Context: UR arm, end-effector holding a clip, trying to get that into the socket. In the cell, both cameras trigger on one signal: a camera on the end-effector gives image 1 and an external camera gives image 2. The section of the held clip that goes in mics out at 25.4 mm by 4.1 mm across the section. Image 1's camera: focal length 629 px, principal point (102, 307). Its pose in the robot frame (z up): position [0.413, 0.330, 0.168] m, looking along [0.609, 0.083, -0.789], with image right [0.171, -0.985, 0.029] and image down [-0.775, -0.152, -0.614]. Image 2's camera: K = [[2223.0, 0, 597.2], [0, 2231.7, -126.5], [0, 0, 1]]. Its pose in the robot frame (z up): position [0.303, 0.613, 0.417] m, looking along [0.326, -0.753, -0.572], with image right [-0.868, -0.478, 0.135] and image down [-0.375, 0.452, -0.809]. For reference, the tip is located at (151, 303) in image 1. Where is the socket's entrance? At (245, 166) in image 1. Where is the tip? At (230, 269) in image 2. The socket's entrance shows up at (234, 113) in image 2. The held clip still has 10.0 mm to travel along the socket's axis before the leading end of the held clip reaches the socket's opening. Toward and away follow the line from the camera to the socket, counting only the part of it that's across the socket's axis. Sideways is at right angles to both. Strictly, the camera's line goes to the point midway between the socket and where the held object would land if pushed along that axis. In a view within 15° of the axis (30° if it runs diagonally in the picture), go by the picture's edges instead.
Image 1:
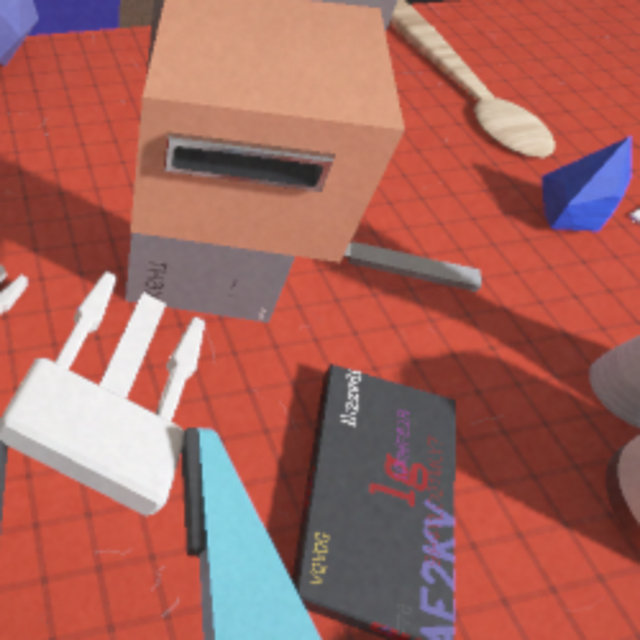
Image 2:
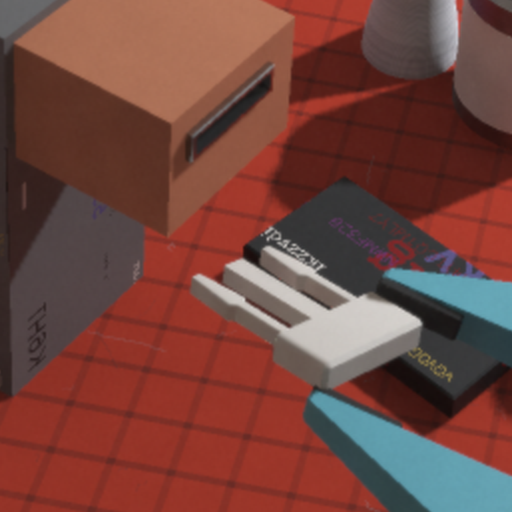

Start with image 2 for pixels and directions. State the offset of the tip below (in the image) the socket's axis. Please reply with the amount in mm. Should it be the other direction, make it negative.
29
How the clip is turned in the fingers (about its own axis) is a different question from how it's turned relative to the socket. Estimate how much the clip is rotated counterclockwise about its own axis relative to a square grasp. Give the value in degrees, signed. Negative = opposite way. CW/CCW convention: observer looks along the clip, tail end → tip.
-18
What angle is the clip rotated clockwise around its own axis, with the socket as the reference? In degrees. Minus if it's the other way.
15
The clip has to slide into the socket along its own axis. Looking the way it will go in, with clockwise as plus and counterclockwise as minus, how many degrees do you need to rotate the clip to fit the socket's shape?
-15°
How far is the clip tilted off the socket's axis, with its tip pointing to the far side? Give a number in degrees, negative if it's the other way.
13
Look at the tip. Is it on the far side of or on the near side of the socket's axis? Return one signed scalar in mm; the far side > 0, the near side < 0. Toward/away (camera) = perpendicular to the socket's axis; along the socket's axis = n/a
14
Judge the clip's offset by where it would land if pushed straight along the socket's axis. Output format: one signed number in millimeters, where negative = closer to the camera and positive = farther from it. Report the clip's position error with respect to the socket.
14
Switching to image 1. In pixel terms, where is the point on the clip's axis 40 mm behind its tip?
(82, 458)
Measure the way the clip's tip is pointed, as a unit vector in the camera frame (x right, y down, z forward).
[0.34, -0.63, 0.70]
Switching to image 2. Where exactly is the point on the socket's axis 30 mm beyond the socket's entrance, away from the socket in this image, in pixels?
(352, 172)
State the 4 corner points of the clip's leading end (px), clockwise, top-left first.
(191, 277), (270, 245), (267, 262), (189, 294)
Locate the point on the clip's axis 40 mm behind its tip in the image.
(366, 351)
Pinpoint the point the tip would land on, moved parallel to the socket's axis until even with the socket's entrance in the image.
(192, 249)
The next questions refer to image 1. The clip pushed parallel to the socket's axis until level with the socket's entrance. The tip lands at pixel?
(157, 267)
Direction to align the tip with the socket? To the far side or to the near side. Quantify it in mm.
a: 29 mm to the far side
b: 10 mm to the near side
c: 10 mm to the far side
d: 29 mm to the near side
d
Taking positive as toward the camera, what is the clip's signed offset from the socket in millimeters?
-29 mm
